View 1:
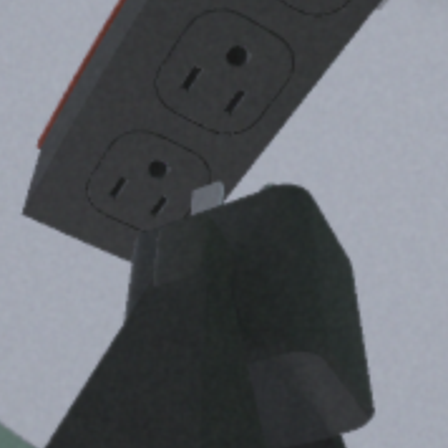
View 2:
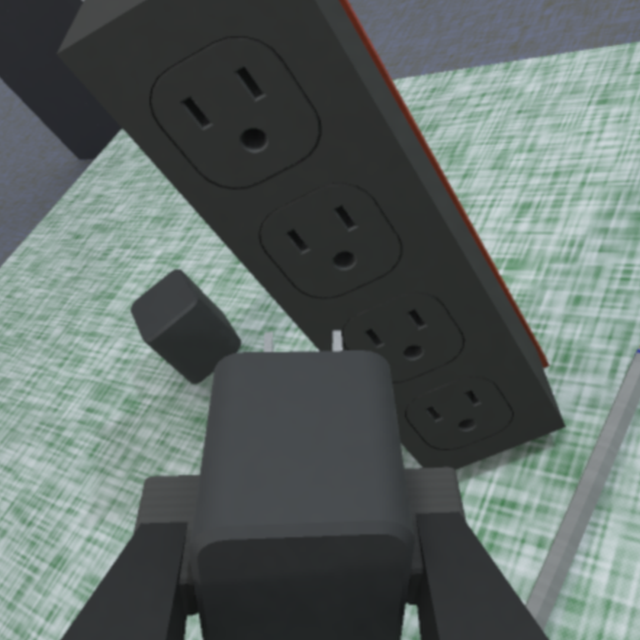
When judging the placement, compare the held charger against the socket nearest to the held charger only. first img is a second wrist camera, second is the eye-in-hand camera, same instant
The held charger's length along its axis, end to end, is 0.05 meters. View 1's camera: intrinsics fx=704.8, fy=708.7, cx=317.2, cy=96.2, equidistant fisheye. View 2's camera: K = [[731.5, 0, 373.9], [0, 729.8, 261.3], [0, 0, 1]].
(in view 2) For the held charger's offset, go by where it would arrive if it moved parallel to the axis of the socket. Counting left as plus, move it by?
-8.2 mm
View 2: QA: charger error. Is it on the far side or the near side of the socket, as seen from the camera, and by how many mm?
Near side, 1.7 mm
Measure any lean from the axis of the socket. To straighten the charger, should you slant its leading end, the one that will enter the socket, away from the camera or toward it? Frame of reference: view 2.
toward
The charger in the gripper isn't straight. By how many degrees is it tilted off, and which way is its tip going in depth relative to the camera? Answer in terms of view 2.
5°, tip away from the camera
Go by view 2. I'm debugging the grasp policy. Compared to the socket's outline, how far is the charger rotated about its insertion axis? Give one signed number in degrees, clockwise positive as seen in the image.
31°
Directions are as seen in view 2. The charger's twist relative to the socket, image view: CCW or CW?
CW
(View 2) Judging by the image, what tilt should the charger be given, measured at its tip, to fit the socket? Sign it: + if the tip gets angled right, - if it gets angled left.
-2°
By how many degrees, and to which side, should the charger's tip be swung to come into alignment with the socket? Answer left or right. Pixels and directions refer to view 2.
2 degrees, left
